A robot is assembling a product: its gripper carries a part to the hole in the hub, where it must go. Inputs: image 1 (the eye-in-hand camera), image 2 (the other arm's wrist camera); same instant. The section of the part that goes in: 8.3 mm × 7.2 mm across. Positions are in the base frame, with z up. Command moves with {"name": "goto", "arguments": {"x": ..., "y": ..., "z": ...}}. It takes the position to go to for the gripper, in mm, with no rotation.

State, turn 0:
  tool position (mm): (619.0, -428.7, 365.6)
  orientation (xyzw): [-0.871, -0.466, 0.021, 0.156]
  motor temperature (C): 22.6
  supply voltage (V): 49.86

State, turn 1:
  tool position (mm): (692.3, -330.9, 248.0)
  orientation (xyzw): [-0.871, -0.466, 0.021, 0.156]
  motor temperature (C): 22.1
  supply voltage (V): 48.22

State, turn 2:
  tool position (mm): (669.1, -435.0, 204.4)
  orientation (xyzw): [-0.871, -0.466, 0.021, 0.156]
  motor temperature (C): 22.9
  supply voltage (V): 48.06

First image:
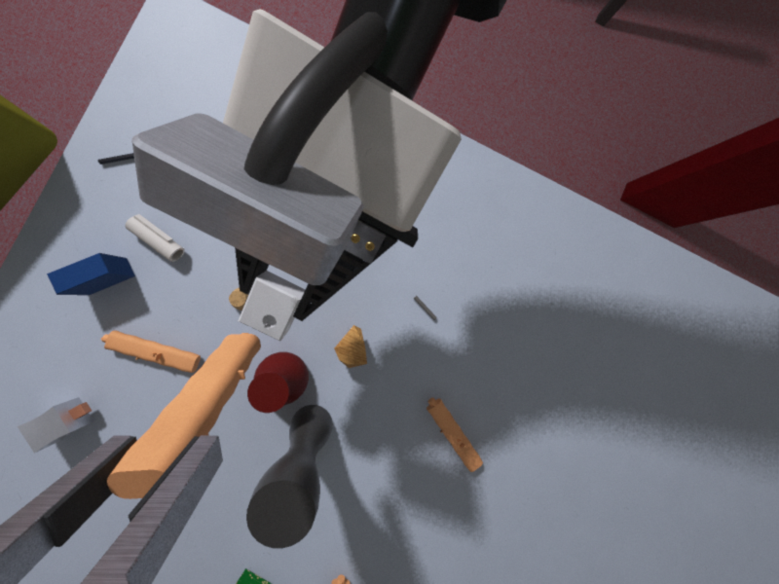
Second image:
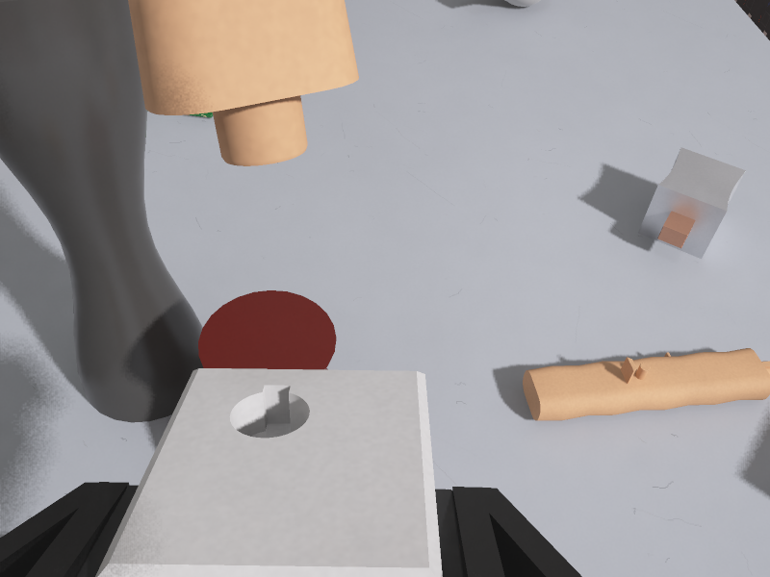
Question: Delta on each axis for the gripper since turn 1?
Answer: (-23.2, -104.1, -43.6)
